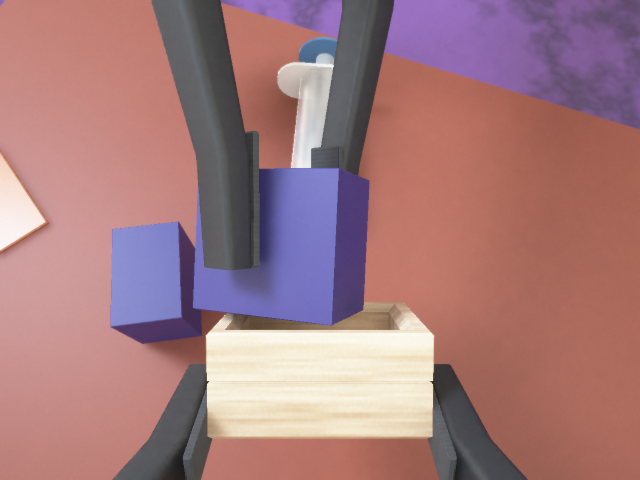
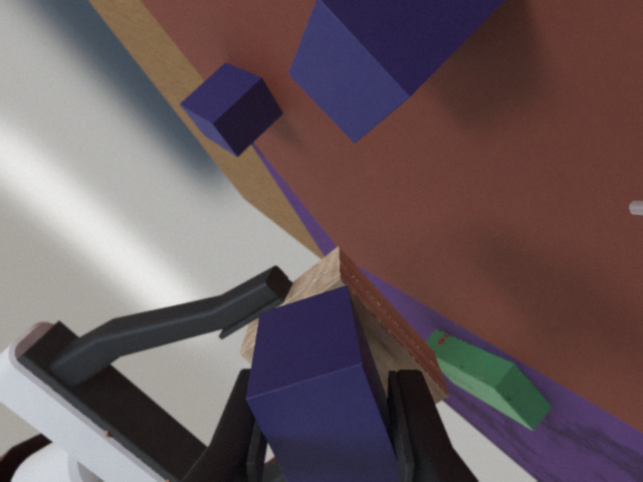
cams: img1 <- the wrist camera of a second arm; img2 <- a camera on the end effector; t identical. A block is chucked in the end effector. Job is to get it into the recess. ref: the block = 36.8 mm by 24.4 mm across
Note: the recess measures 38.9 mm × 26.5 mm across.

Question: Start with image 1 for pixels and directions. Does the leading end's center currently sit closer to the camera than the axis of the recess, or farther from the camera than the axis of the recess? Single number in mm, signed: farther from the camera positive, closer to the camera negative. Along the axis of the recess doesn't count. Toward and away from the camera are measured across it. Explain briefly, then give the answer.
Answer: Image 1: leading end at (281, 309), recess at (320, 315)
Image 2: leading end at (325, 354), recess at (345, 375)
Let g be the gap along the axis, d the offset away from image 1's camera, and s the offset to the right in image 1
s ≈ -9.9 mm
In image 1 it looks 1.4 mm out along the axis: 0.98 g + 0.21 d + 0.01 s = 1.4
In image 2 it looks -5.5 mm across the axis (right is positive): 0.77 d + 0.64 s = -5.5
Solving: g = 1.3 mm, d = 1.1 mm
=> 1.1
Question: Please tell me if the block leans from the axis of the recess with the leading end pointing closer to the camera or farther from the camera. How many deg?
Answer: 2° closer
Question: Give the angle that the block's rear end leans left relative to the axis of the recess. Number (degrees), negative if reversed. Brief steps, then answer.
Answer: Leading end at (281, 309)
30 mm back along its center line: (286, 193)
If it were straight, that would be at (280, 193)
The difference has a component of 5.5 px right
At about 3.92 px/mm, that's 5.5 / 3.92 = 1.4 mm
Its rear end leans asin(1.4 / 30) = 3° that way, so its leading end points left
=> -3
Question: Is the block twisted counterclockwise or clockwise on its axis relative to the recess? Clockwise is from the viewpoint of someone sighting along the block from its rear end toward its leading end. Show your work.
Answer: Across its leading end, its midline runs from (220, 302) to (349, 317)
Matched to the recess, that would run from (209, 306) to (352, 312)
So it's rolled about 22° clockwise
=> Clockwise
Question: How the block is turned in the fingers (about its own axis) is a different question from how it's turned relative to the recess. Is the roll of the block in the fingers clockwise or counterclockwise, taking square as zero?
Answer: Counterclockwise
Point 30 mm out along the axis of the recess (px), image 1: (320, 197)
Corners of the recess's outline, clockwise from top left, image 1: (251, 305), (388, 305), (404, 327), (235, 327)
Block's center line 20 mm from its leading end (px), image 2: (328, 402)
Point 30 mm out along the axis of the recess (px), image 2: (349, 456)
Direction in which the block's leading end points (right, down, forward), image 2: [-0.04, -0.36, 0.93]
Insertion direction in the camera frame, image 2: [0.02, -0.35, 0.94]
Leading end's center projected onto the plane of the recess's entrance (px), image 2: (325, 351)
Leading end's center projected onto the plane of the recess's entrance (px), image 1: (281, 314)
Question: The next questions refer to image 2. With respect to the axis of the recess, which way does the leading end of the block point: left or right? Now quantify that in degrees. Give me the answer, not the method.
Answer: 3° left
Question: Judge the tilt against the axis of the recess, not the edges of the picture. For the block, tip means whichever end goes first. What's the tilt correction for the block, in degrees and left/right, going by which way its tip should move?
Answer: 3° right
